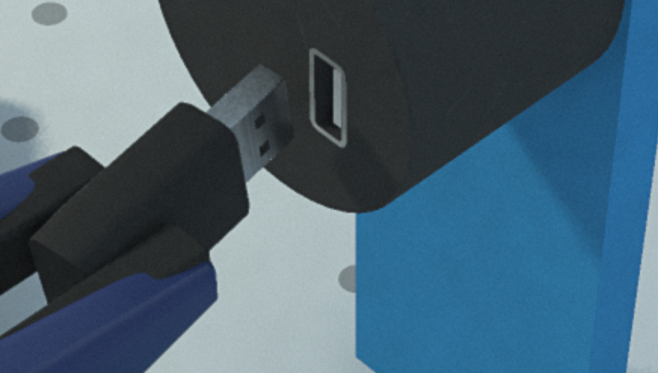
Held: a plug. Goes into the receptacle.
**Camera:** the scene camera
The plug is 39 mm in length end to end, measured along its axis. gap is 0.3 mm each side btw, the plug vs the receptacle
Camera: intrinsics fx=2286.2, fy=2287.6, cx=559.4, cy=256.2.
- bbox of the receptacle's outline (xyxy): [313, 52, 341, 143]
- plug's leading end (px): (278, 100)
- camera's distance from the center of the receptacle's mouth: 30.1 cm
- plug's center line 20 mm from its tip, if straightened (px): (160, 174)
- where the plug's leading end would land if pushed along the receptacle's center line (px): (302, 85)

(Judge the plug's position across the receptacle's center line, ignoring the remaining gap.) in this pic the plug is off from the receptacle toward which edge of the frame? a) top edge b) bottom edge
a

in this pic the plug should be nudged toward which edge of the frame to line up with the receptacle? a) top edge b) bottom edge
b
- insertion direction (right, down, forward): [0.68, -0.51, 0.53]
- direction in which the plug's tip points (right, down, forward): [0.60, -0.64, 0.49]
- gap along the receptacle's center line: 4.3 mm

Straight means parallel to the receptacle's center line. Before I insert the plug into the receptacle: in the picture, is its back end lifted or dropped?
Dropped

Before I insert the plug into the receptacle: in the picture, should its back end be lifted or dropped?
Lifted
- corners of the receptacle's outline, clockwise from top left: (313, 52), (341, 72), (341, 143), (314, 123)

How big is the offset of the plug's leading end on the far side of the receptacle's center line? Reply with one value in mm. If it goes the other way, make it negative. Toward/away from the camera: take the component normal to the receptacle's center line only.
3.9

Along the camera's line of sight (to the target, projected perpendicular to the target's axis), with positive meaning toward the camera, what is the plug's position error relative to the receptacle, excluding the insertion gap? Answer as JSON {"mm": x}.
{"mm": -3.9}

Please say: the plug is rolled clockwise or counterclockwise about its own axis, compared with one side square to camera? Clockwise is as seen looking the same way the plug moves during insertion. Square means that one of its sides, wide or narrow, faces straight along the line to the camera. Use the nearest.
counterclockwise
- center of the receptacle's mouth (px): (328, 98)
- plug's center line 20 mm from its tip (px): (174, 195)
